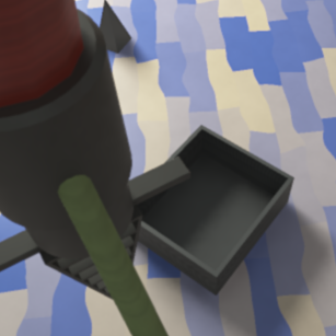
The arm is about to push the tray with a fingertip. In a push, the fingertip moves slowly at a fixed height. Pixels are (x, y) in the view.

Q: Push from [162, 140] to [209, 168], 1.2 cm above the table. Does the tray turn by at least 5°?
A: Yes.
